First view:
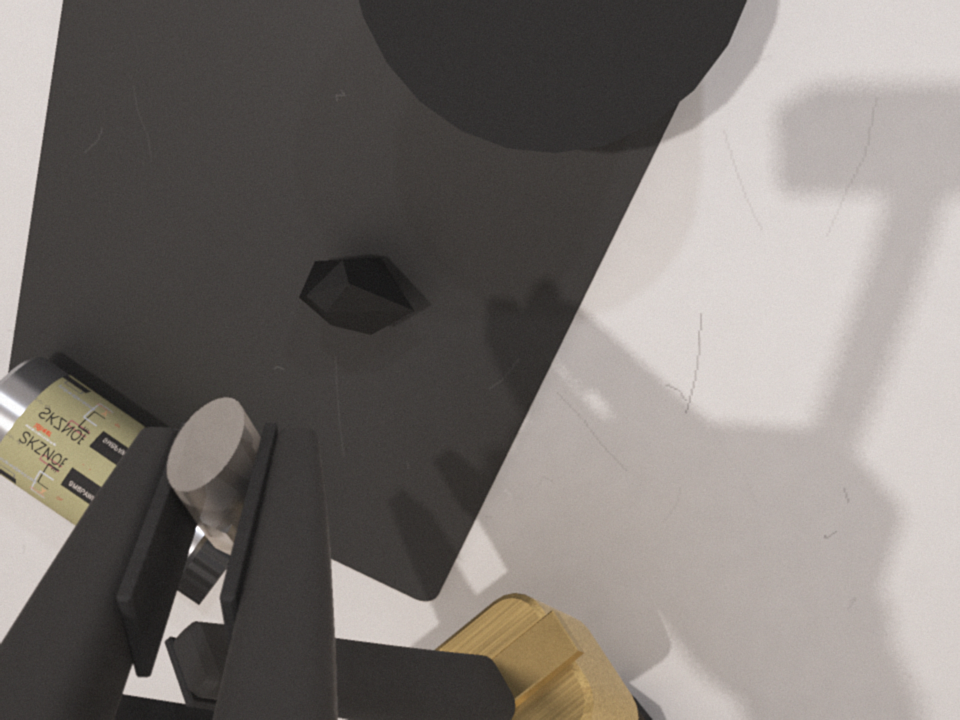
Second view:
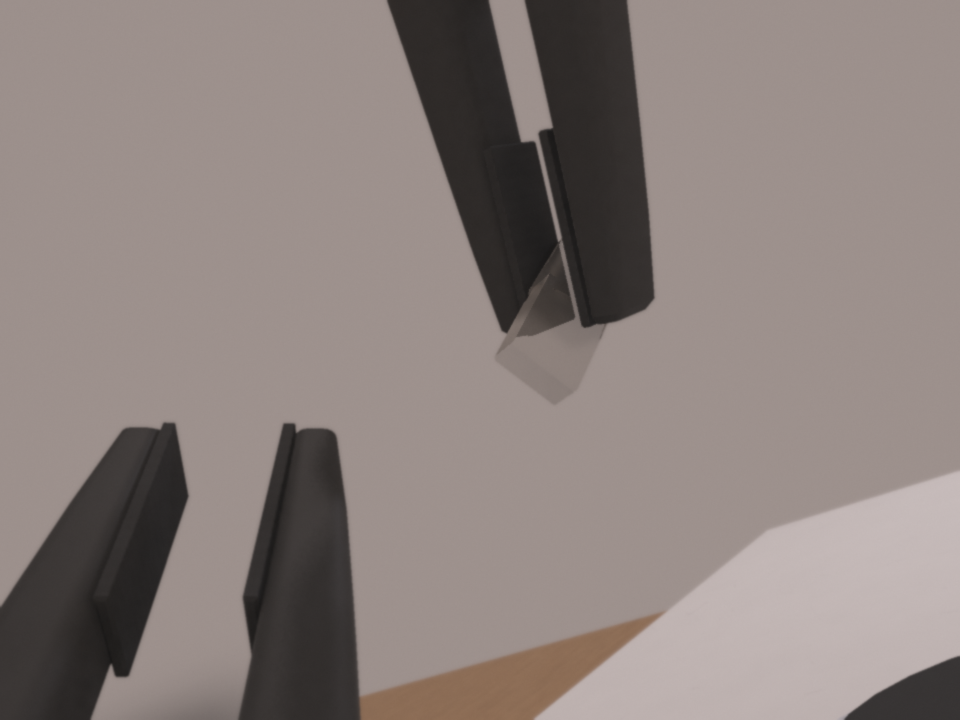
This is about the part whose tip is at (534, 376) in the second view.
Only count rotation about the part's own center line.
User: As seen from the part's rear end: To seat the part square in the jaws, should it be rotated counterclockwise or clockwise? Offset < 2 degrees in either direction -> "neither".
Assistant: counterclockwise
